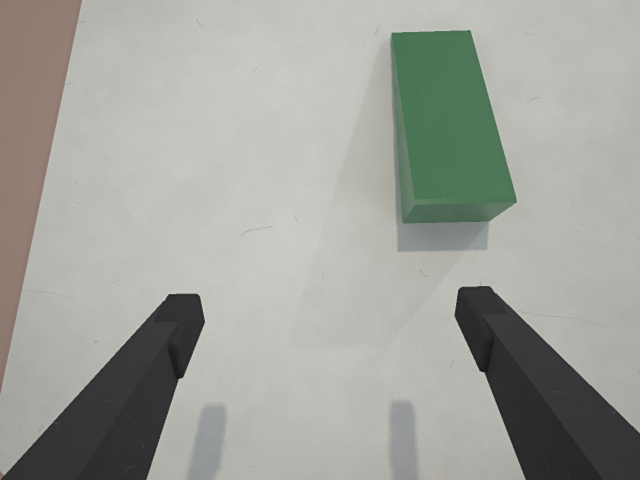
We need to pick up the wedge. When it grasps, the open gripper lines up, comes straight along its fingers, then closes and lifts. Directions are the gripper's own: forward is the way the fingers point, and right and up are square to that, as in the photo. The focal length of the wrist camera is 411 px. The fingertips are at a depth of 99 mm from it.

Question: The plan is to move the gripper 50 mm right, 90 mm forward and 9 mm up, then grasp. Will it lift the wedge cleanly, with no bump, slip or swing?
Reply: Yes

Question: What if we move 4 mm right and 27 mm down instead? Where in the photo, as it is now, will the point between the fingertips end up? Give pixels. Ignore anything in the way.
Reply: (344, 385)

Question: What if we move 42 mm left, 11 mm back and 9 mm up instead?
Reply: (126, 308)
